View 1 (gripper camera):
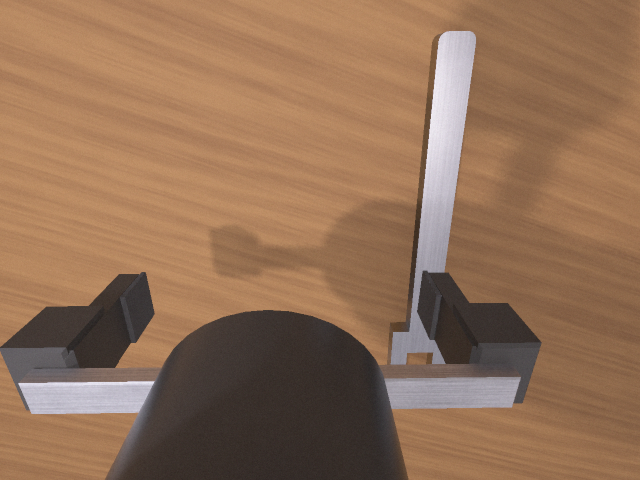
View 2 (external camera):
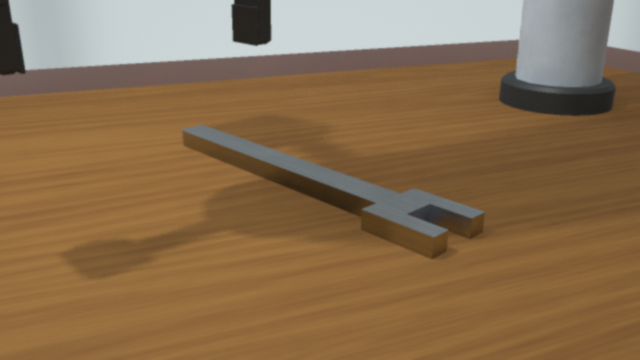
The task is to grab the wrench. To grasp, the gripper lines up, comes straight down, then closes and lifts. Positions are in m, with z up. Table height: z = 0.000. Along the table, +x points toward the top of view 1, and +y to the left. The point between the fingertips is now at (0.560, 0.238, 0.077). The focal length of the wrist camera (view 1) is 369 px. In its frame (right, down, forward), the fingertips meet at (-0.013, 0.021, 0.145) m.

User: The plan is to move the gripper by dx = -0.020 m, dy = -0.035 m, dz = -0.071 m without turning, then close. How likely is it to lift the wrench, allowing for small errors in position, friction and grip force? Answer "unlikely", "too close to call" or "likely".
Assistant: too close to call

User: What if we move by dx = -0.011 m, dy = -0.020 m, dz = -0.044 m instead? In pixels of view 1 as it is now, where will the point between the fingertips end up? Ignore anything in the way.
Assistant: (331, 264)

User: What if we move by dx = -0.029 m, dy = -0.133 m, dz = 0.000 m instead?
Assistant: (597, 346)

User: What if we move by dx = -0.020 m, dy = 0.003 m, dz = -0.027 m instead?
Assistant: (284, 298)

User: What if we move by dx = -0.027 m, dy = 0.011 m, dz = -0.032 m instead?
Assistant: (269, 303)

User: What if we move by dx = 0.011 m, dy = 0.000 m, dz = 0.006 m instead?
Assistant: (284, 275)

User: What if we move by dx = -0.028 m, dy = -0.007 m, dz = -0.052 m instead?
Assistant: (306, 284)

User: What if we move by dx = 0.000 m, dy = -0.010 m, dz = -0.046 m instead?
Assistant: (311, 243)
